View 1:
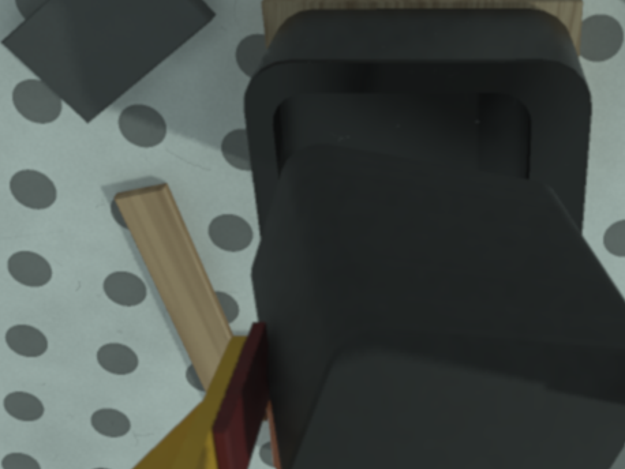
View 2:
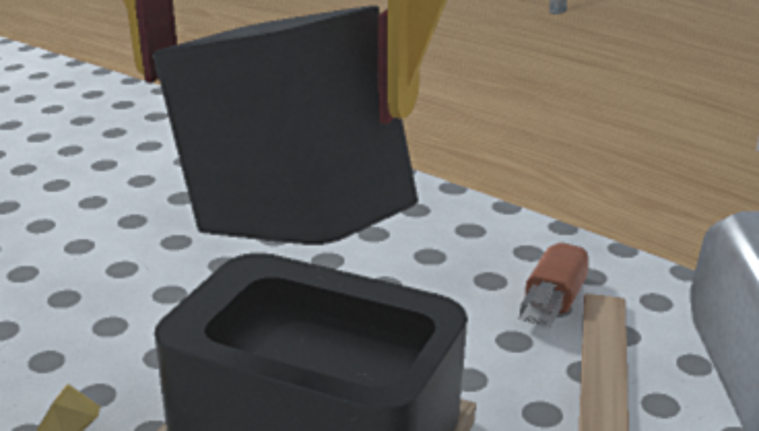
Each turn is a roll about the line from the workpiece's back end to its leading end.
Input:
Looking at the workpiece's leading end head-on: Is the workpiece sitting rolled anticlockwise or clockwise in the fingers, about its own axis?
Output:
anticlockwise
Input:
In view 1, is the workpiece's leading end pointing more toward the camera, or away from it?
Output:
away
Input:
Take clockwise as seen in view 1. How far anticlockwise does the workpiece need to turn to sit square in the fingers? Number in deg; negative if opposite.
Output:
22
